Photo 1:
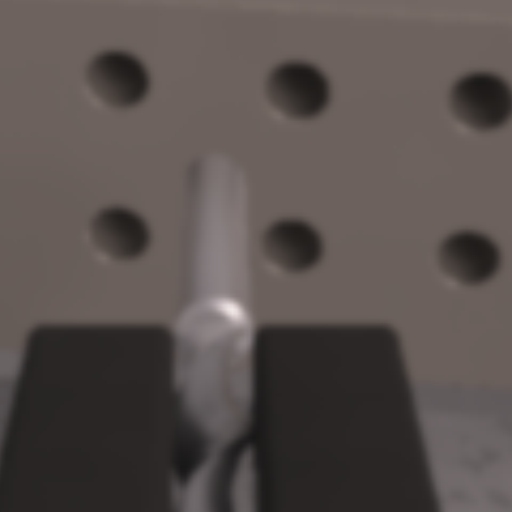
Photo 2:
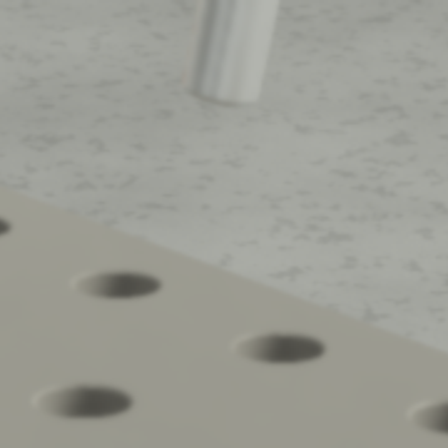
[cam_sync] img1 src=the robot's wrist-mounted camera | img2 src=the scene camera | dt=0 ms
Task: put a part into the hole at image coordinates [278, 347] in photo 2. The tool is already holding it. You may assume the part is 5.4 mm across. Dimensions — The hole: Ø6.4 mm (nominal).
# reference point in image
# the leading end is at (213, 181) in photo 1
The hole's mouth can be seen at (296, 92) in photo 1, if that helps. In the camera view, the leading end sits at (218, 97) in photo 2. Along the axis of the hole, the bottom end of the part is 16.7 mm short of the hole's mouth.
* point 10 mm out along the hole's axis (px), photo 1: (290, 143)
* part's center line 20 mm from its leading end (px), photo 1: (213, 284)
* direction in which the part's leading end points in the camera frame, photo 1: [0.00, -0.22, 0.98]
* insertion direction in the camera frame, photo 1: [0.11, -0.36, 0.93]
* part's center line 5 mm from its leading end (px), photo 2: (232, 28)
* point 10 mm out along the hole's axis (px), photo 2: (282, 210)
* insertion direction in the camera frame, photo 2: [-0.05, 0.92, 0.40]
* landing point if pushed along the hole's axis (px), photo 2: (214, 325)
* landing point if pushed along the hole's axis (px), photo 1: (231, 92)
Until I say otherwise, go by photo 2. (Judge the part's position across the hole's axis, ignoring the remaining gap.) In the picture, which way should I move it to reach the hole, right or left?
right
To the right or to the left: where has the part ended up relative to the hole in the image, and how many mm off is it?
To the left, 4.6 mm
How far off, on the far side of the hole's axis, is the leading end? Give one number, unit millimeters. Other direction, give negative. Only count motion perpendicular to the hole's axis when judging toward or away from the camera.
4.4
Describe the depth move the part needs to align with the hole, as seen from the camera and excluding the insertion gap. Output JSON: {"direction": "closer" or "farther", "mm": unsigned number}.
{"direction": "closer", "mm": 4.4}
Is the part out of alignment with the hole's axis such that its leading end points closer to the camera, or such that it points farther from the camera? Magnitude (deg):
2° closer
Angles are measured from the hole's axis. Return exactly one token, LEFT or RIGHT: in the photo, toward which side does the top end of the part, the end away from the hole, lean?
RIGHT
